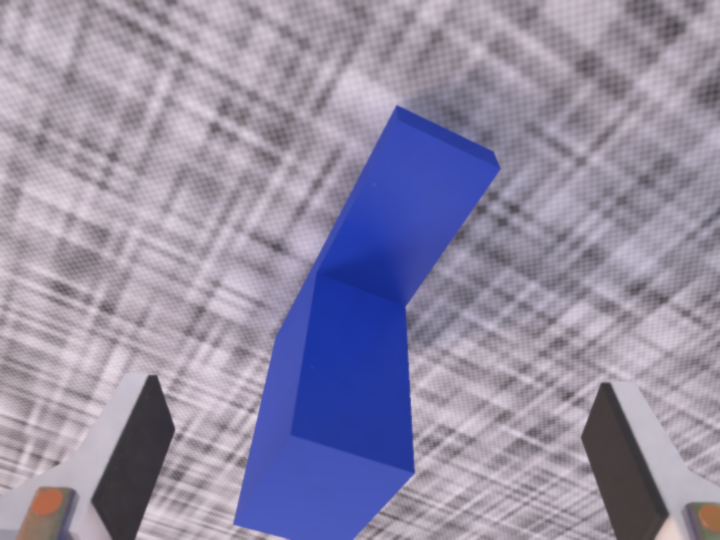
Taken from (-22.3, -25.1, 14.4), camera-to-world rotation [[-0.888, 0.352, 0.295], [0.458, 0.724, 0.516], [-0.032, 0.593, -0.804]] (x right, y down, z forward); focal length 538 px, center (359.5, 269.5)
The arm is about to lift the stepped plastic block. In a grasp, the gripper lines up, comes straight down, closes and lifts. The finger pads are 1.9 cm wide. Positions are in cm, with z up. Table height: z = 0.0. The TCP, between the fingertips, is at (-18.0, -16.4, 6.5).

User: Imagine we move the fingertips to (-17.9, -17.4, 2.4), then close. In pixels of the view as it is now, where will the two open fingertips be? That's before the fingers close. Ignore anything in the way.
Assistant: (190, 269) and (532, 273)

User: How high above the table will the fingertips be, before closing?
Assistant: 2.4 cm

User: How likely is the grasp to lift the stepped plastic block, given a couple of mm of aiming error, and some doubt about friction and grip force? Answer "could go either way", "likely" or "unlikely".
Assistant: unlikely
